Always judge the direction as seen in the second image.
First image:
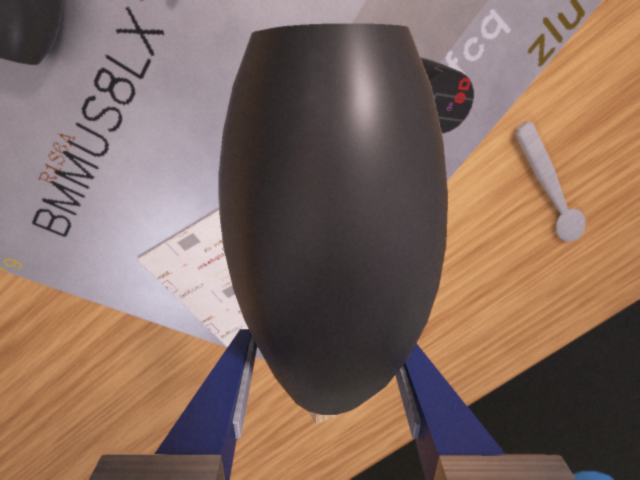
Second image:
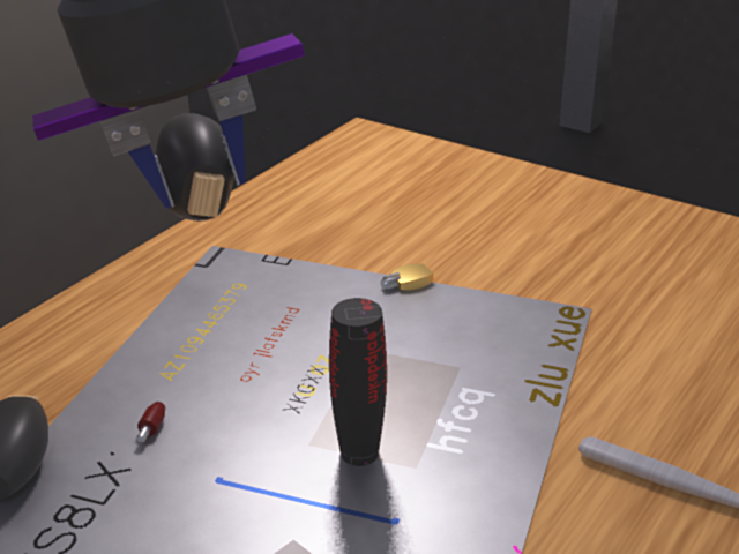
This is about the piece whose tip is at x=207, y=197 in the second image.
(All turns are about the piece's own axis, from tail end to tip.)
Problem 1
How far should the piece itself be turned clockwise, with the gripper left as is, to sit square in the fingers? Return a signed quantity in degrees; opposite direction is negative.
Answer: -27

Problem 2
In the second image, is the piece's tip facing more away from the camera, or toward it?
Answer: toward
